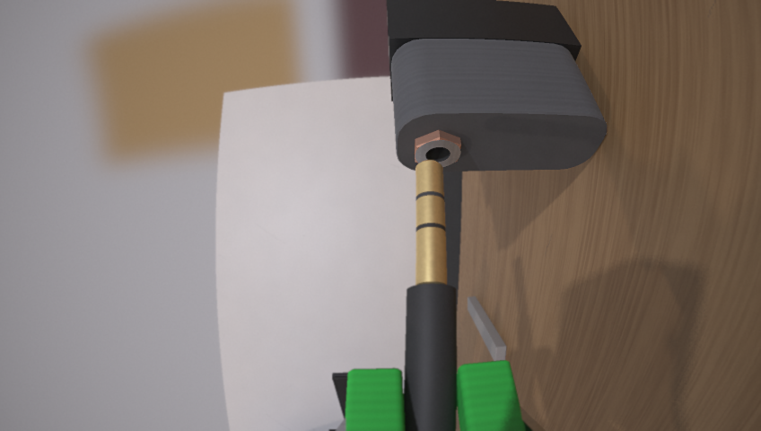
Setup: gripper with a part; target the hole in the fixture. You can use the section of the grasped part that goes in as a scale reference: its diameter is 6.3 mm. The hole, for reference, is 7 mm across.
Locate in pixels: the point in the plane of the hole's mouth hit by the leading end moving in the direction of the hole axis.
(424, 128)
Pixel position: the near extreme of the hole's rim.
(437, 147)
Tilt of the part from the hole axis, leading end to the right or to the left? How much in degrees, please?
3.8 degrees right
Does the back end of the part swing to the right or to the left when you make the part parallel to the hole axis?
Right
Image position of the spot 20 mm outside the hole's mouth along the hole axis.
(445, 218)
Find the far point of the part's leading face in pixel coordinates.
(429, 170)
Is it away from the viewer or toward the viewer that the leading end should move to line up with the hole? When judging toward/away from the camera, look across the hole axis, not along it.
Away
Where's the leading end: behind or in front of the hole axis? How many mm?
11.8 mm in front
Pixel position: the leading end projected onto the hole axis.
(442, 189)
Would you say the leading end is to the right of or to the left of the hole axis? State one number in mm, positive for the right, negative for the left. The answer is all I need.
-2.6
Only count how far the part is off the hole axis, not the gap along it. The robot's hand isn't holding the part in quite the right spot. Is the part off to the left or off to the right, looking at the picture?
It's off to the left.
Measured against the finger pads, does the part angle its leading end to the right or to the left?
Right
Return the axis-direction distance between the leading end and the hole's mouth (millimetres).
11.5
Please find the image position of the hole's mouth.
(437, 154)
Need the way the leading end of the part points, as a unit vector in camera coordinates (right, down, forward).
[0.04, -0.89, 0.45]
